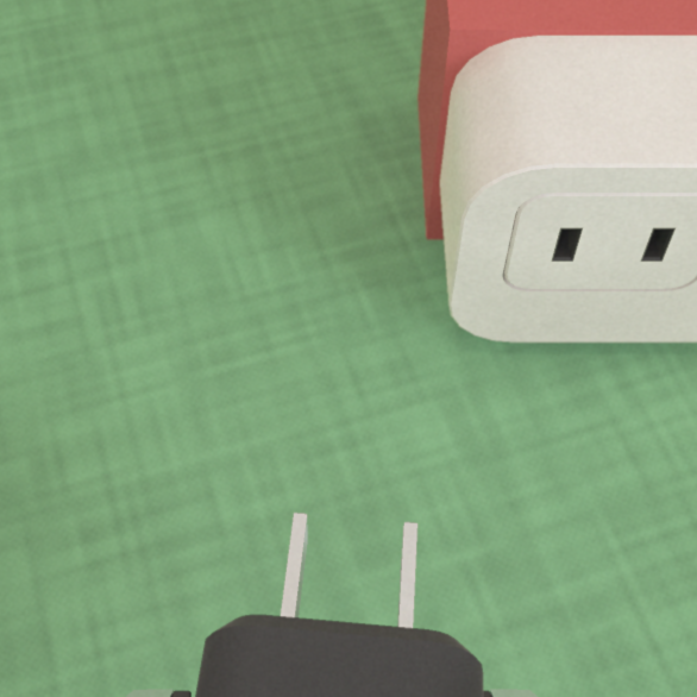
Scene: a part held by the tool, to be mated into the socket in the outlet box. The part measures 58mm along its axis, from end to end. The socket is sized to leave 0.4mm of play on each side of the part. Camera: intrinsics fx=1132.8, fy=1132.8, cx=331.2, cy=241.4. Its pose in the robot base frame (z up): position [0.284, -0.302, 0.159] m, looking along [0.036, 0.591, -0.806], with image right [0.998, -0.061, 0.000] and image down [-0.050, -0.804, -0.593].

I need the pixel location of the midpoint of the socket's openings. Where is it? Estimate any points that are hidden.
(612, 245)

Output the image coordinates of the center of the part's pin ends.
(355, 529)

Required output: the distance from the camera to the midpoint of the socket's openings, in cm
16.3 cm

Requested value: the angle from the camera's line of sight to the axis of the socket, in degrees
55

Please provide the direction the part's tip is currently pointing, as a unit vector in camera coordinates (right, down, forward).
[0.09, -0.71, 0.70]

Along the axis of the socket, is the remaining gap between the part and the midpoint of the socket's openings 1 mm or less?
No

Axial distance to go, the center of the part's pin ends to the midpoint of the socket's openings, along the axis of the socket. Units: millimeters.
42 mm

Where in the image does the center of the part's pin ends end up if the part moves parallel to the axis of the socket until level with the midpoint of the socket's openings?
(351, 240)

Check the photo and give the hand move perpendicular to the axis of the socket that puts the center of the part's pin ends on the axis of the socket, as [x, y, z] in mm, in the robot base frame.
[36.4, -2.2, -1.0]

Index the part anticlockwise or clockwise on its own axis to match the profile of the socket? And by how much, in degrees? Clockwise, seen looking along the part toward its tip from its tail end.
0°

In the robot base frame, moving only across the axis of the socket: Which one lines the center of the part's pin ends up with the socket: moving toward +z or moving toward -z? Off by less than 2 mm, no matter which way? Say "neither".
neither

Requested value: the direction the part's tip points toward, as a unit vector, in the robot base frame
[0.15, 0.98, -0.14]

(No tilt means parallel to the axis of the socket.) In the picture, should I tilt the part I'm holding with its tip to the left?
Yes

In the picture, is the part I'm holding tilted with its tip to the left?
No

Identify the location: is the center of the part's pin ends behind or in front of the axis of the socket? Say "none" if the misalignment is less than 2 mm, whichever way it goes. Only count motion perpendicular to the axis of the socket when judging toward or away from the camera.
In front

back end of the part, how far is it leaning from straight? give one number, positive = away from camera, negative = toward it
-9°

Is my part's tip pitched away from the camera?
Yes.

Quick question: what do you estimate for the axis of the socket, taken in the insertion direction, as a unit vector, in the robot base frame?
[0.06, 1.00, 0.00]

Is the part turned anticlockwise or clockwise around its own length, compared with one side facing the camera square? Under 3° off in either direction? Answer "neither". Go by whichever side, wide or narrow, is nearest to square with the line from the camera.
neither
